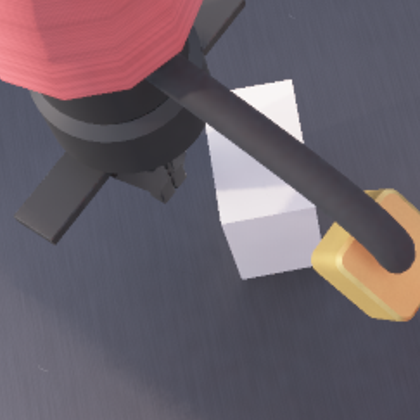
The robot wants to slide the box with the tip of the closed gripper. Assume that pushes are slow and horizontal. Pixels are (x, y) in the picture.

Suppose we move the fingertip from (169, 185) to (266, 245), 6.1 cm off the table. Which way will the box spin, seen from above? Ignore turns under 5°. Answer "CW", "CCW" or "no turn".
CCW

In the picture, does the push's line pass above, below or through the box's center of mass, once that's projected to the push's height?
Below it

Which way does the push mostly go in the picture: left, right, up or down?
right
